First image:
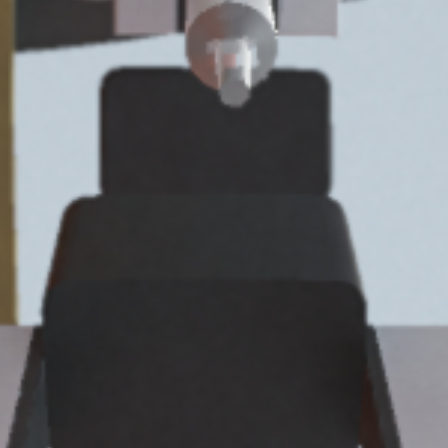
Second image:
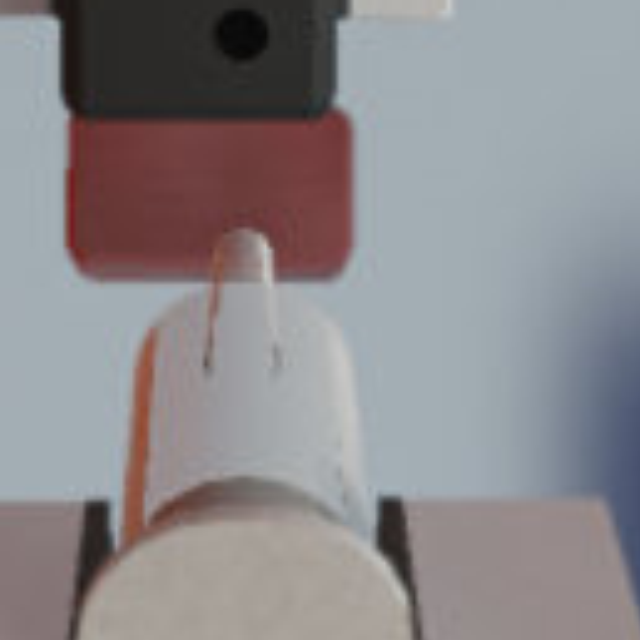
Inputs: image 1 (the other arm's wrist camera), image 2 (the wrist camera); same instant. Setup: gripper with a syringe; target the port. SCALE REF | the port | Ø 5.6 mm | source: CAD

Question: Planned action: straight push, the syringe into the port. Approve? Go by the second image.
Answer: Yes. It's lined up and straight, so slide it straight in.
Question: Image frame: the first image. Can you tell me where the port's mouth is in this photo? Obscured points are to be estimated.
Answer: (246, 275)
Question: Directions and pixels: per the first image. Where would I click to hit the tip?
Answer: (234, 92)
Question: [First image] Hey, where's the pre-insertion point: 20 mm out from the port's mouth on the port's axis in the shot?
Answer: (241, 199)
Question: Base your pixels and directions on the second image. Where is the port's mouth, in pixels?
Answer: (241, 35)
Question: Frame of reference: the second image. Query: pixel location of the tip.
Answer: (242, 254)
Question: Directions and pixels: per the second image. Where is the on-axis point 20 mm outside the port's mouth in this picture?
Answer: (241, 96)
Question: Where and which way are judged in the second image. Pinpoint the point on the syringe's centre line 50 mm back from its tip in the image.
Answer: (244, 586)
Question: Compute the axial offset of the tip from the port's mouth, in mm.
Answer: 58.9 mm
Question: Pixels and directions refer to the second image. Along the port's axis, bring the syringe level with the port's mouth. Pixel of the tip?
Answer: (241, 35)
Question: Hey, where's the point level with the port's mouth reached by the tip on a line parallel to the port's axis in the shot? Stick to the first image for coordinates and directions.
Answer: (246, 275)
